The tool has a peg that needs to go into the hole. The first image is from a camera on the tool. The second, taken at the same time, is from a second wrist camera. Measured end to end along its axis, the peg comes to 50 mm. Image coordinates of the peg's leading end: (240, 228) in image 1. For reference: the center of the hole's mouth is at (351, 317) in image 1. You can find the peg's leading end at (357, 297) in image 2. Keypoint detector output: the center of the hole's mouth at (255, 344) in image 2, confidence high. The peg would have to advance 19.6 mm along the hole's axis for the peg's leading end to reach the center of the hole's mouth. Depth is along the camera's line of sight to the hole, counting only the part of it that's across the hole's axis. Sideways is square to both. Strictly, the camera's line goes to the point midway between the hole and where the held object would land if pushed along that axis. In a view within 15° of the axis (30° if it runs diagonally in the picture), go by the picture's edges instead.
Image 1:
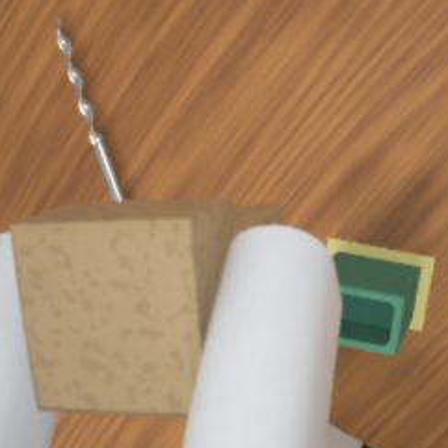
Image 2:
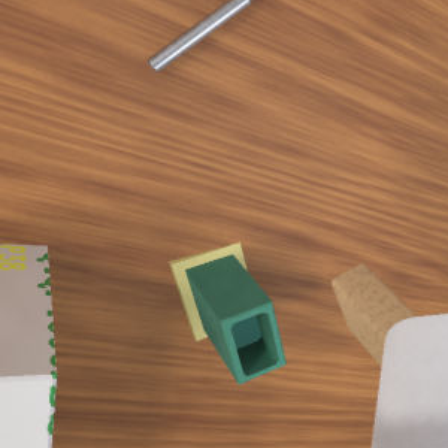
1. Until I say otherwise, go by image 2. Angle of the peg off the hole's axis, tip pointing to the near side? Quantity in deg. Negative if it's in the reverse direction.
2
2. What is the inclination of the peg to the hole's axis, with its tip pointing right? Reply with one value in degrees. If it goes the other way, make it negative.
2
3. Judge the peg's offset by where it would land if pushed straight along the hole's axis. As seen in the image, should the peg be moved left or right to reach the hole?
Left
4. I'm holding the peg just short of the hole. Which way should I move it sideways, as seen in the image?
Left.
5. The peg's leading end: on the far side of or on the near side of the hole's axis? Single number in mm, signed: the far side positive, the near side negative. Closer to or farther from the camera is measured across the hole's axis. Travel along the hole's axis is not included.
-8.7
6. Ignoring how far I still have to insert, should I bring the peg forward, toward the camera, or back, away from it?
I should bring it back.
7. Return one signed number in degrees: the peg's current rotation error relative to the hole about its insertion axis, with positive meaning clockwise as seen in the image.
-11
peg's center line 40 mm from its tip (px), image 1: (139, 298)
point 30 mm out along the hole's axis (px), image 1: (311, 373)
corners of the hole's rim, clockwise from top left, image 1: (314, 287), (395, 303), (388, 347), (309, 331)
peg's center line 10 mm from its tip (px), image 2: (381, 324)
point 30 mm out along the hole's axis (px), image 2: (313, 424)
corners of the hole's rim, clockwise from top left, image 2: (229, 325), (267, 310), (280, 362), (244, 377)
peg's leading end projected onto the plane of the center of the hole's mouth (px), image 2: (314, 256)
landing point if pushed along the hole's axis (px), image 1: (276, 210)
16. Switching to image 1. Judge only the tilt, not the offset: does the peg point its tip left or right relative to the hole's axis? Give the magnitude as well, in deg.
left, 3 degrees
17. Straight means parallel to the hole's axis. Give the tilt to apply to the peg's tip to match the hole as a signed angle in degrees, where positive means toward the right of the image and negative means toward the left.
+3°
